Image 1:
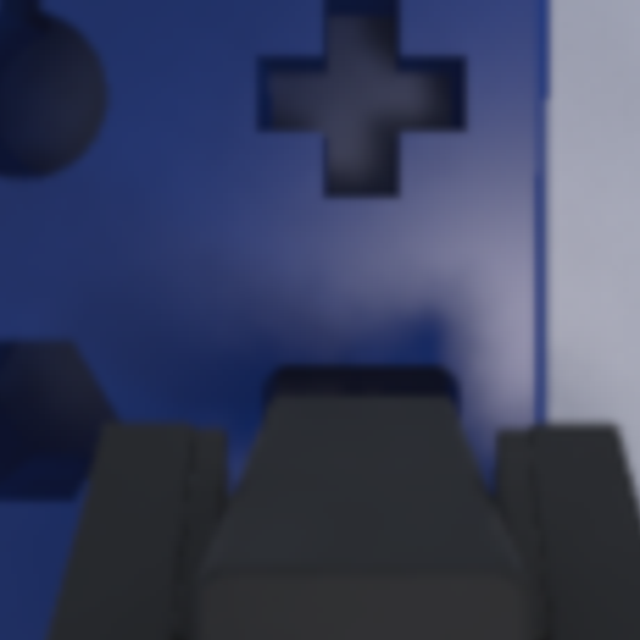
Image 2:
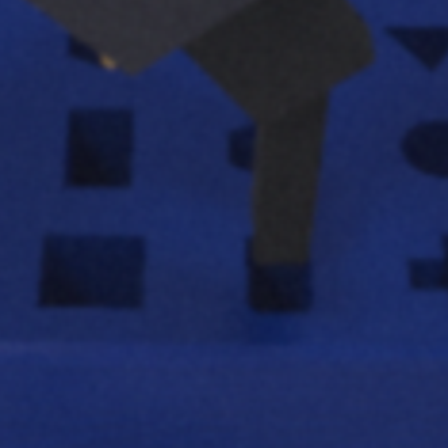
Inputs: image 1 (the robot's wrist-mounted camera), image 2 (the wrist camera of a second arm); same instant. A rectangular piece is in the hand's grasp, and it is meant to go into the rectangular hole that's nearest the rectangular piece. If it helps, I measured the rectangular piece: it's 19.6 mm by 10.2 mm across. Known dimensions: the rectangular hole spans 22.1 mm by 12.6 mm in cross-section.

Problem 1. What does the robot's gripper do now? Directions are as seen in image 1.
It's lined up and straight, so guide it straight in.
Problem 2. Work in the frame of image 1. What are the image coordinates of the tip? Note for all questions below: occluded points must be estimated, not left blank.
(361, 443)
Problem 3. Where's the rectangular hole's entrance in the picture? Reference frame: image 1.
(361, 420)
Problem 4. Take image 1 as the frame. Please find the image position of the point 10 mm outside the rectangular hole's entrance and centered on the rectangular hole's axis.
(361, 433)
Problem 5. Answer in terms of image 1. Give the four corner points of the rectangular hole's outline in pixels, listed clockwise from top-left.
(261, 364), (461, 364), (461, 476), (261, 476)
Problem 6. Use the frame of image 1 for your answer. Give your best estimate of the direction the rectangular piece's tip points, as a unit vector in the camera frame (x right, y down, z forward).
[0.00, -0.07, 1.00]
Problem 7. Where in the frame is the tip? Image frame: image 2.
(279, 230)
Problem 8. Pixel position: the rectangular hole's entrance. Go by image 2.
(279, 272)
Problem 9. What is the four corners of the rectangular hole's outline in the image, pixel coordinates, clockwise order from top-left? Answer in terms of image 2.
(244, 233), (308, 233), (315, 314), (247, 313)
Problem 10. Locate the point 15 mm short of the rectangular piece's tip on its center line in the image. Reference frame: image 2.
(285, 169)
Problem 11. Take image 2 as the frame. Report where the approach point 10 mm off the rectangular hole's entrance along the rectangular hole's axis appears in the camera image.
(283, 235)
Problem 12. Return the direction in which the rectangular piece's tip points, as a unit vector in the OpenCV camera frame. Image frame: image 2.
[0.05, 0.65, 0.76]
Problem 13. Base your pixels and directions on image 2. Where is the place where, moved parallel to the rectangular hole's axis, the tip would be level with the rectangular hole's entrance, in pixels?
(274, 272)
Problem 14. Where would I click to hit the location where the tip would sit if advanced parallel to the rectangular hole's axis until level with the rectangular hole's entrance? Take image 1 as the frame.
(361, 428)
